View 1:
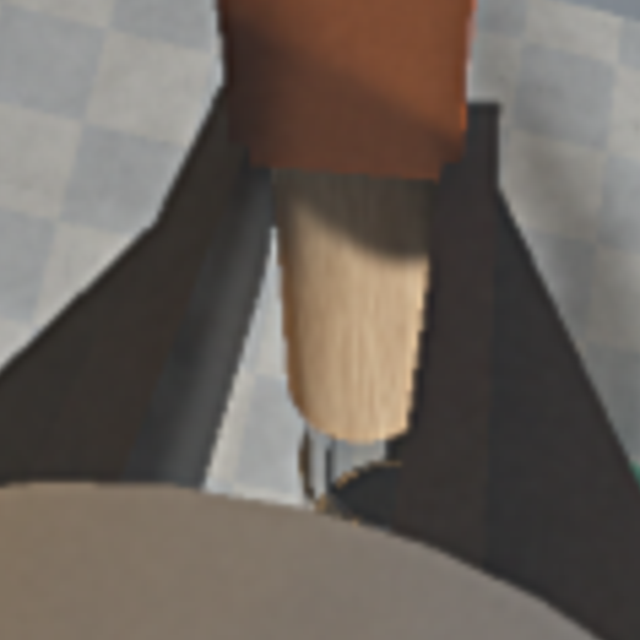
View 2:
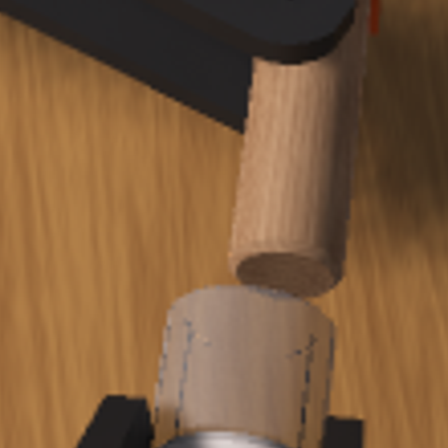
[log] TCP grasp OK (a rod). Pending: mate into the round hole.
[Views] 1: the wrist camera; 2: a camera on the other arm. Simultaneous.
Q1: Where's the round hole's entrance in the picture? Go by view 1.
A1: [398, 456]

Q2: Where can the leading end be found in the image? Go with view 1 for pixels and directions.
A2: [361, 381]

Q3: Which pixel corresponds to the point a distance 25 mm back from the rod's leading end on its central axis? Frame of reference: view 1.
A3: [359, 254]

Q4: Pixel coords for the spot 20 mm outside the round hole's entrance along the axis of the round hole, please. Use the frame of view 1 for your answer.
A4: [400, 365]

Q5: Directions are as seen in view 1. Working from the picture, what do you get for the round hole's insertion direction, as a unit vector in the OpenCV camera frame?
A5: [-0.03, 0.62, 0.78]

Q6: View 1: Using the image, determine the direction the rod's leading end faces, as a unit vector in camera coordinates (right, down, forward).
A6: [-0.03, 0.62, 0.78]

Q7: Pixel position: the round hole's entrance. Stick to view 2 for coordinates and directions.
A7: [252, 324]

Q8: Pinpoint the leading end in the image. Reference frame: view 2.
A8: [284, 276]

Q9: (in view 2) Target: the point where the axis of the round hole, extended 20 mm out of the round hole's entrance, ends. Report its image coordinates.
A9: [268, 198]

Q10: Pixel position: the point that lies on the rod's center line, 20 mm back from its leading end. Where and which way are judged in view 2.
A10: [298, 158]

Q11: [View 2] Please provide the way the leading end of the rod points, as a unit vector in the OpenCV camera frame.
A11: [-0.10, 0.93, -0.36]

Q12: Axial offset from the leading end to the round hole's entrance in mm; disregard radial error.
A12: 10.3 mm

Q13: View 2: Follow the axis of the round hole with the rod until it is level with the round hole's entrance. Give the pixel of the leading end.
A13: [277, 341]

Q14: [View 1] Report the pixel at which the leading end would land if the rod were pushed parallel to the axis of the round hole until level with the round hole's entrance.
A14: [361, 427]

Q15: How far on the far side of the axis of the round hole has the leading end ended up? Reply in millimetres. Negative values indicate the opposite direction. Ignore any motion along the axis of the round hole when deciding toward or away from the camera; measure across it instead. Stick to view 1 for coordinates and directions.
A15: 3.8

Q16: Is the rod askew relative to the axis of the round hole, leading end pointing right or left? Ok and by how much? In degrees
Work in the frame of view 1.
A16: 0 degrees

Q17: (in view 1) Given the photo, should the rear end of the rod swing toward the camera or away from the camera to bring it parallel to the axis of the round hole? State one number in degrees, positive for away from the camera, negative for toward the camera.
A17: 0

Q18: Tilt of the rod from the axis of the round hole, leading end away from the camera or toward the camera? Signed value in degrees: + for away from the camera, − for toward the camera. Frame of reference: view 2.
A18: 0
